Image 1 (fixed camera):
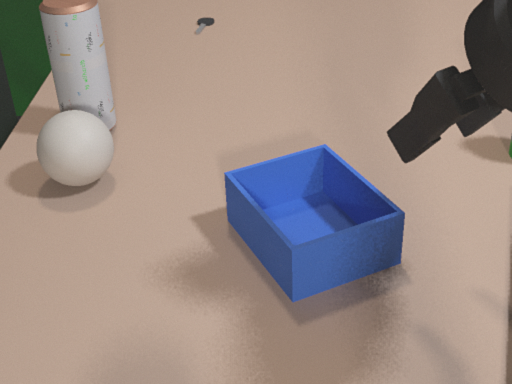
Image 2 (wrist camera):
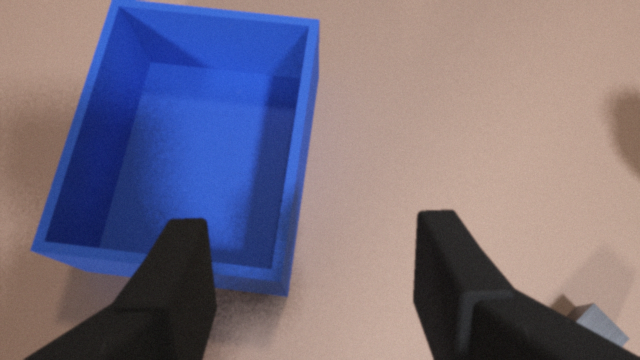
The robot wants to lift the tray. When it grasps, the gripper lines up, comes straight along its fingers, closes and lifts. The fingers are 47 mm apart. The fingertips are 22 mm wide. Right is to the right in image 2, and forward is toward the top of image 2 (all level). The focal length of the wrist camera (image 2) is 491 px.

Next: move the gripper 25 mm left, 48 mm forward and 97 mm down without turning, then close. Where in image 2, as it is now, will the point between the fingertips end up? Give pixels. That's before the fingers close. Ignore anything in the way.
[259, 194]

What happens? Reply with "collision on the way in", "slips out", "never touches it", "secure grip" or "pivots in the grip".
collision on the way in

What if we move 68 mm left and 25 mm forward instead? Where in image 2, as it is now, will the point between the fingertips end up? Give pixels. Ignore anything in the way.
[41, 162]

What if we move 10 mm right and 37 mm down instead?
[347, 284]

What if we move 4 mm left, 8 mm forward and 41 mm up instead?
[287, 166]

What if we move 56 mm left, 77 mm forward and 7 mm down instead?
[128, 9]

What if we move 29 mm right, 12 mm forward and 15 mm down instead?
[421, 229]

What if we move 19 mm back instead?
[313, 350]

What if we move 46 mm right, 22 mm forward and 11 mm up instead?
[518, 156]
